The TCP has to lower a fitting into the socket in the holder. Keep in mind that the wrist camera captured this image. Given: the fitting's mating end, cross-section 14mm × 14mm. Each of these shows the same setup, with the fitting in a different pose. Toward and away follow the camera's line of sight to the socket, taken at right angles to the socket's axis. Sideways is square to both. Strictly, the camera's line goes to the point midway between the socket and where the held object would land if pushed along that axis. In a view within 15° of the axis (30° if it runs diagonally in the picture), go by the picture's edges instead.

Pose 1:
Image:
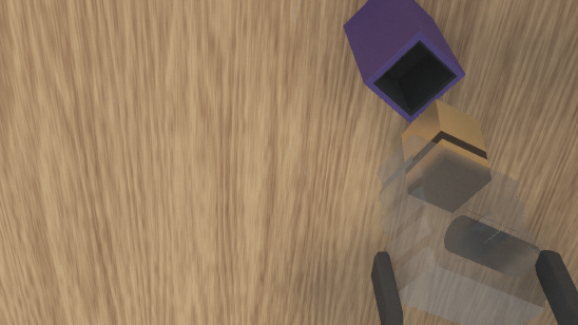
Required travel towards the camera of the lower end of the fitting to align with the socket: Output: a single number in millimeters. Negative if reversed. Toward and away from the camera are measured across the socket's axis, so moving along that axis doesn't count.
6.7

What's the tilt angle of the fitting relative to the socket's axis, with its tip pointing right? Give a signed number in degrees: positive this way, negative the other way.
10

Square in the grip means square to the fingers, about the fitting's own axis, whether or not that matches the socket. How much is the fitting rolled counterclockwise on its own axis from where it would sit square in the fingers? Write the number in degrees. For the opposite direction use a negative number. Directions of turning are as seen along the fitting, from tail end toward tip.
-27

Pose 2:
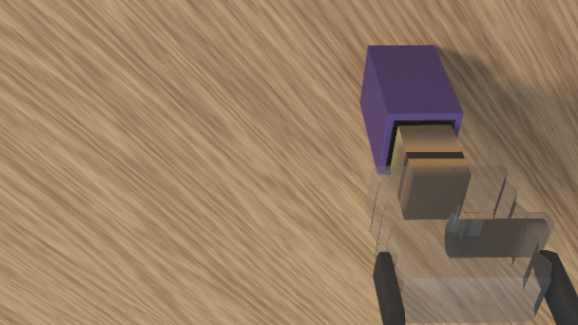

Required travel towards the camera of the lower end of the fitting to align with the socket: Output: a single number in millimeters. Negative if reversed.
0.0

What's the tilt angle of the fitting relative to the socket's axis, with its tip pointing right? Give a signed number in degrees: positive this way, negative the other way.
0

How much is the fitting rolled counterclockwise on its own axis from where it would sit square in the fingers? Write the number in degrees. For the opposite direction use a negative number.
0

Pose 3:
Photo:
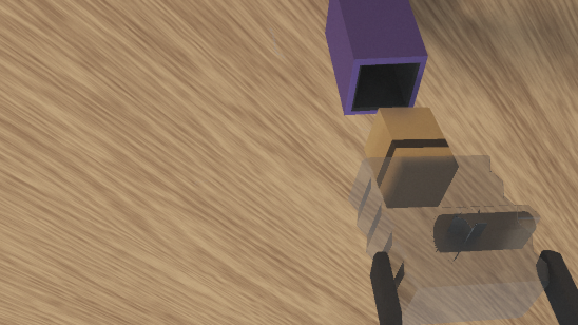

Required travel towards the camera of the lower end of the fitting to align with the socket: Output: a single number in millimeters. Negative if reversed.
0.2

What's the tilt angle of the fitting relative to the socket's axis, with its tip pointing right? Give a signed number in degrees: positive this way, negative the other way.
-5

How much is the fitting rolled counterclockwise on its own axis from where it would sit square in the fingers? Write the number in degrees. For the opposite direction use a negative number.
-7

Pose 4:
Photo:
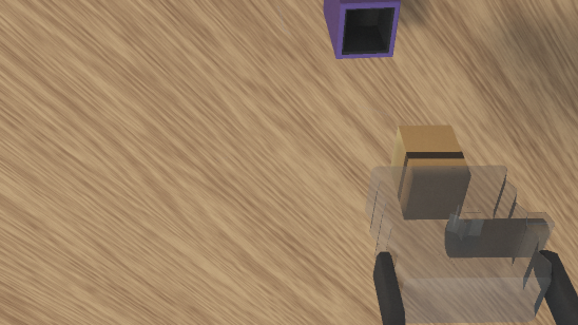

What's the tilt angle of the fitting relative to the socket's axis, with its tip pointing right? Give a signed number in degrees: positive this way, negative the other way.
1

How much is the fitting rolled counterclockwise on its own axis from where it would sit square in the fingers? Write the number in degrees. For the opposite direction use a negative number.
0

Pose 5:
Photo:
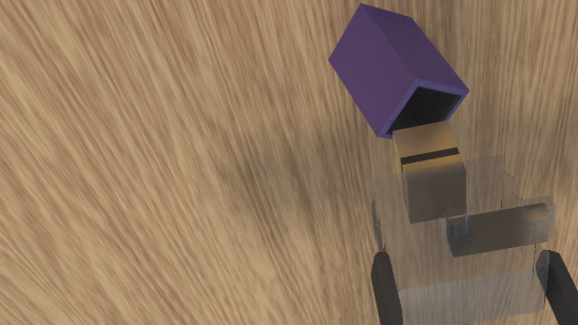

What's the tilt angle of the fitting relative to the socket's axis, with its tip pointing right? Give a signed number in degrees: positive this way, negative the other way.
9

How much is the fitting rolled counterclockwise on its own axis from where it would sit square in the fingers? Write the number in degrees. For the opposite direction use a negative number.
13

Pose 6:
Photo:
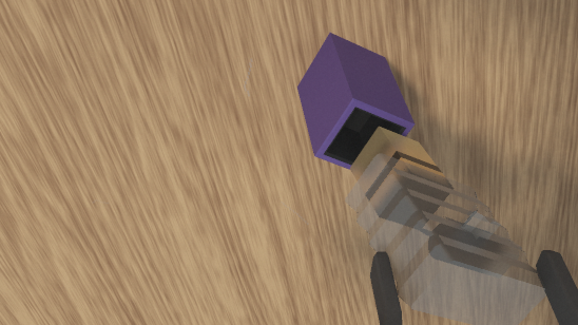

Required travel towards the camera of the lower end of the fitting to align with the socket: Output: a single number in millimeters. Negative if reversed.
4.3

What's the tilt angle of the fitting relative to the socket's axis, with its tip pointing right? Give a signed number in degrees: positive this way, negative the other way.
-9

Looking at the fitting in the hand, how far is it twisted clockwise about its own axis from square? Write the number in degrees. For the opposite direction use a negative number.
28
